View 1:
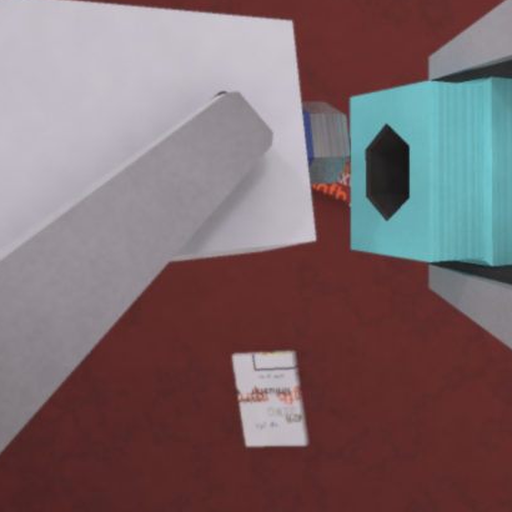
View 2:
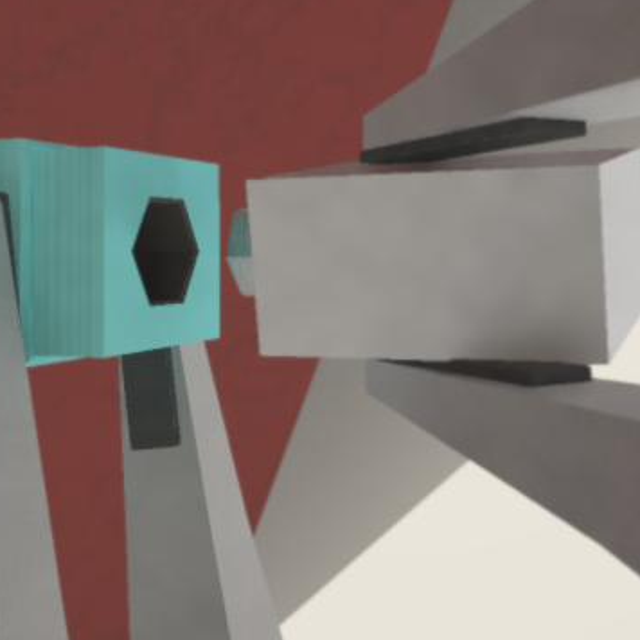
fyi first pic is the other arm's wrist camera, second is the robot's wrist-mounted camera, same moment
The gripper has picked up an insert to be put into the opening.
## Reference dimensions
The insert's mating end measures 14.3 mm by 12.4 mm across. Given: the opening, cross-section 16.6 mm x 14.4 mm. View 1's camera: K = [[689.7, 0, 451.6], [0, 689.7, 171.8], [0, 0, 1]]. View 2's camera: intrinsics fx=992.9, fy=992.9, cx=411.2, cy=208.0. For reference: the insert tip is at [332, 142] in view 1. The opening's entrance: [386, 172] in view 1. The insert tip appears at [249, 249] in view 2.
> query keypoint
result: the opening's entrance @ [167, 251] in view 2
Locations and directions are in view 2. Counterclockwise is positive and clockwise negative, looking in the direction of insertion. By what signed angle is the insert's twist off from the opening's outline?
+9°
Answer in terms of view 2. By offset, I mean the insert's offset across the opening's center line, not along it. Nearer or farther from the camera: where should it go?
nearer
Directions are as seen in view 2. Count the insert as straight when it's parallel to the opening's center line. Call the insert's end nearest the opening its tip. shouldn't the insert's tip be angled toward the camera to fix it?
yes
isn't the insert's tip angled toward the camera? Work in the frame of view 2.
no
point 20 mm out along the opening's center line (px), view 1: [281, 172]
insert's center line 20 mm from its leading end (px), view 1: [216, 144]
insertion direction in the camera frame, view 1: [0.81, 0.00, 0.59]
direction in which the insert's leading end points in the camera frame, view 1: [0.81, -0.04, 0.59]
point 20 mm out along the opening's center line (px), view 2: [292, 249]
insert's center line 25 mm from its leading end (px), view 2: [408, 247]
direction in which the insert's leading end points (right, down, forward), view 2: [-0.93, 0.03, 0.36]
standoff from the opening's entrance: 11 mm
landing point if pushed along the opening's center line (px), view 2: [186, 250]
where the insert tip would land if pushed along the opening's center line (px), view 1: [386, 144]
